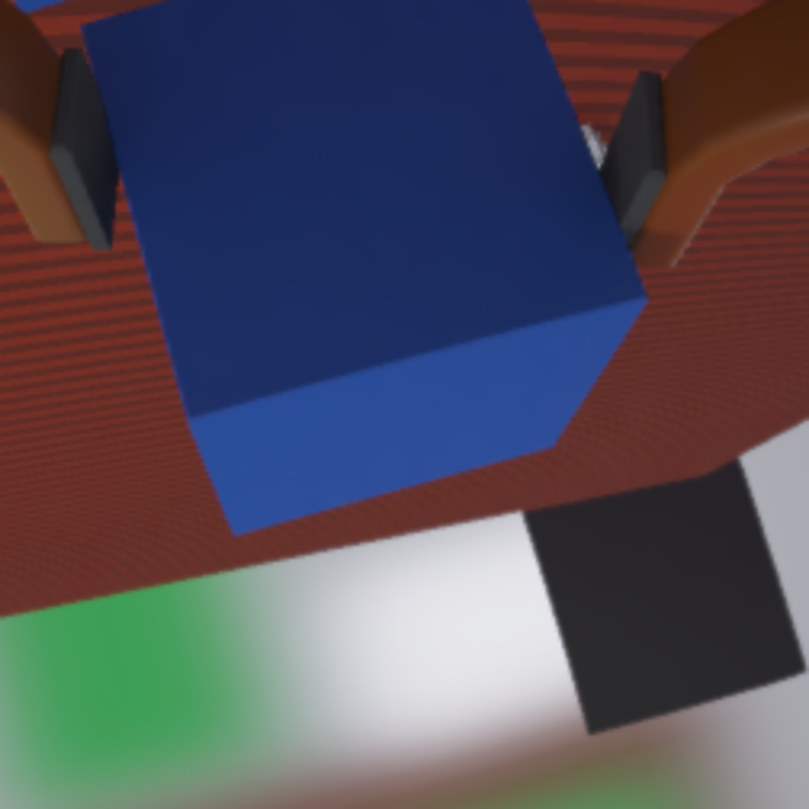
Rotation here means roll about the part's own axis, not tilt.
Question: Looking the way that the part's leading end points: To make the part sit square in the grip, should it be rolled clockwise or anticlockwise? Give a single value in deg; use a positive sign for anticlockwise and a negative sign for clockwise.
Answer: -19
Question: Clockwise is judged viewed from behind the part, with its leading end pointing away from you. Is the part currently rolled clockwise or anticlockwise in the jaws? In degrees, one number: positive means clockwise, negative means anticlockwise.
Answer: -19
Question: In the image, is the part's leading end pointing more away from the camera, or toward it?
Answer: away
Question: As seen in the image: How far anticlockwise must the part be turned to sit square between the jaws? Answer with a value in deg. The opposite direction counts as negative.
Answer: -19
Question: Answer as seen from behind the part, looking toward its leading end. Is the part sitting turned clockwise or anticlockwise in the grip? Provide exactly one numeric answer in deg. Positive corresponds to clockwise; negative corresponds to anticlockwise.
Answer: -19
